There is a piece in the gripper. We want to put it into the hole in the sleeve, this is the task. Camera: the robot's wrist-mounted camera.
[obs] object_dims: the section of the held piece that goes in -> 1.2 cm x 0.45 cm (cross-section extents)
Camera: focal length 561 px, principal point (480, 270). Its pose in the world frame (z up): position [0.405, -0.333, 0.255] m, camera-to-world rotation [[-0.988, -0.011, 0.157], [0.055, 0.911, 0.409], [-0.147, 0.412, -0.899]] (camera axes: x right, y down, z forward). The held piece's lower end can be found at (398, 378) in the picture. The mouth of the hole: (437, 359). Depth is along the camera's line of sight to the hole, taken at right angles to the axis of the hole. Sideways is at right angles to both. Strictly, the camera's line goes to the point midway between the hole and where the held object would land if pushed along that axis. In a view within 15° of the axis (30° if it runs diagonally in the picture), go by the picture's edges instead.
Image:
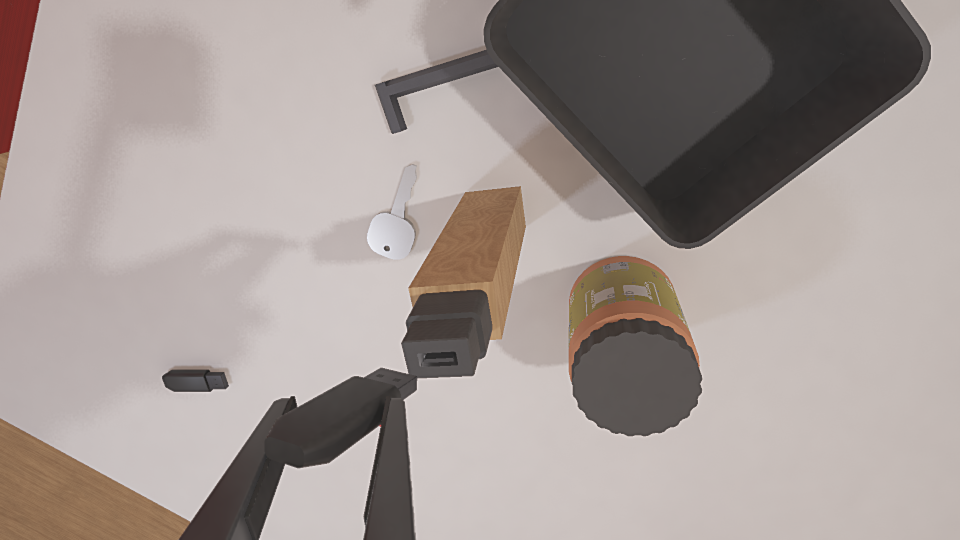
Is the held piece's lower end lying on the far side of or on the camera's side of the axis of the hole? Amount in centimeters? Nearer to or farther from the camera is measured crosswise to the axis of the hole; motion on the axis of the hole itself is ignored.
0.28 cm to the camera's side

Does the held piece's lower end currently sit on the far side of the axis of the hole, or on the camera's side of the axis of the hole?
Camera's side

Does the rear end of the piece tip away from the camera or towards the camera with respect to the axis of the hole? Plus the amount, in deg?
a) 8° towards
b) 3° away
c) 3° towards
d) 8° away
a

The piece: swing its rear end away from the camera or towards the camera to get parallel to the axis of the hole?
Away

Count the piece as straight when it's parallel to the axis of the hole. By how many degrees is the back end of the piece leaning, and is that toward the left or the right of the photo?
18°, toward the left.

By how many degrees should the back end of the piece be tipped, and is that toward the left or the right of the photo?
18°, toward the right.

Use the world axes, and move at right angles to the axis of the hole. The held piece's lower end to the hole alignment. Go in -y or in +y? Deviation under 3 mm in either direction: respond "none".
+y

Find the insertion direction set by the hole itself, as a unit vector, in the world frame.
[0.00, 0.00, -1.00]

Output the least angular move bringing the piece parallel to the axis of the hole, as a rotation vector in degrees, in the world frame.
[-15, -13, 0]

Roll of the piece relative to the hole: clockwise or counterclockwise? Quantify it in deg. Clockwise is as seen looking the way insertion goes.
9° clockwise

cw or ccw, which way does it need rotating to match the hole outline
ccw

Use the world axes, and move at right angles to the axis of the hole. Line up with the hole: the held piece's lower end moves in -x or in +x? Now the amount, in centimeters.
0.64 cm -x
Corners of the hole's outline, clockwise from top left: (416, 353), (455, 351), (458, 365), (420, 367)
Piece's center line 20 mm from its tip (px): (357, 405)
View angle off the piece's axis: 36°
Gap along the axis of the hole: 1.95 cm
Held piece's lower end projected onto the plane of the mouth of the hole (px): (416, 342)
